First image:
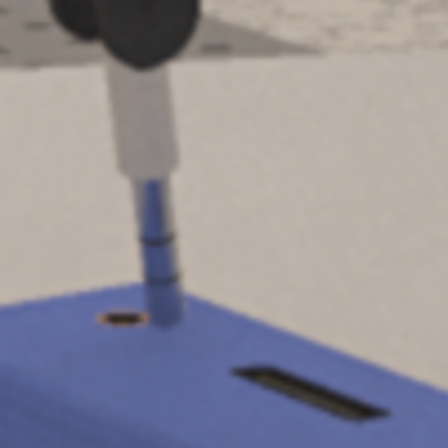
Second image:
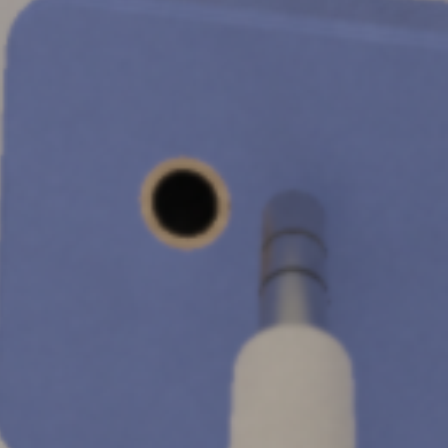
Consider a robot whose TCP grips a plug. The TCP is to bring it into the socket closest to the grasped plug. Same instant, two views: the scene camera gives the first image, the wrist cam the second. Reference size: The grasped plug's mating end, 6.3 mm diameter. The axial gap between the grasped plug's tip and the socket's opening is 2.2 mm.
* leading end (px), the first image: (167, 320)
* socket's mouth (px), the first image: (123, 319)
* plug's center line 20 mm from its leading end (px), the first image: (154, 216)
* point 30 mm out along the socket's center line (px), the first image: (120, 139)
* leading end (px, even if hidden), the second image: (293, 214)
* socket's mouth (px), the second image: (185, 203)
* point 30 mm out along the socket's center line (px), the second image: (94, 268)
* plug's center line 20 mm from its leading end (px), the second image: (293, 317)
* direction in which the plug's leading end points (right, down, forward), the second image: [0.00, -0.56, 0.83]
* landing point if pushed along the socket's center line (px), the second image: (298, 210)
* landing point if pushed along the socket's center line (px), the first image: (167, 334)

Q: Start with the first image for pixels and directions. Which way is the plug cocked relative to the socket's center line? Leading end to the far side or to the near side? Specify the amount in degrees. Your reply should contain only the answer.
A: far side, 19°

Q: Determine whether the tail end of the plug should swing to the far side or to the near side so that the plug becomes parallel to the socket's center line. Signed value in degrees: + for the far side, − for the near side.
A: +19

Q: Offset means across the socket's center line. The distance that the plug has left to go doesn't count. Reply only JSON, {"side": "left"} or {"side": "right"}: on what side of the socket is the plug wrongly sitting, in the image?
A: {"side": "right"}

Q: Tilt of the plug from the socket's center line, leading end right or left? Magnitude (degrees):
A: right, 5°

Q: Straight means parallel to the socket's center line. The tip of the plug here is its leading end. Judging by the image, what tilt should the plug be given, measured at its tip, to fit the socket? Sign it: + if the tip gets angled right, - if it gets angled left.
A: -5°

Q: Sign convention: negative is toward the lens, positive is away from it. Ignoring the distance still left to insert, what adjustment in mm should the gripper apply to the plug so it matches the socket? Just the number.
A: 9.2

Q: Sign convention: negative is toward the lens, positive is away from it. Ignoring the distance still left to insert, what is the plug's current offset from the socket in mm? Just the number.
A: -9.2

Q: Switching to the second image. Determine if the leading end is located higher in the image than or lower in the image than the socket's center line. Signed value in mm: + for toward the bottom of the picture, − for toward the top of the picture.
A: +0.2

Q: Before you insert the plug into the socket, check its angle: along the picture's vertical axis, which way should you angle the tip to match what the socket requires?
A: Down

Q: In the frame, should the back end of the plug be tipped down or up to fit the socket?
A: up
